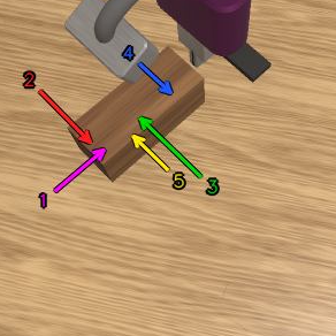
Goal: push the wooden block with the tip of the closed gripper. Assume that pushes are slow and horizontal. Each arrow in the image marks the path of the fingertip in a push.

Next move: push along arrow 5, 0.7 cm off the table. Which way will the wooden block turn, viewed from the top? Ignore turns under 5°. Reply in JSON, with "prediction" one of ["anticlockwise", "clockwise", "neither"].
{"prediction": "clockwise"}
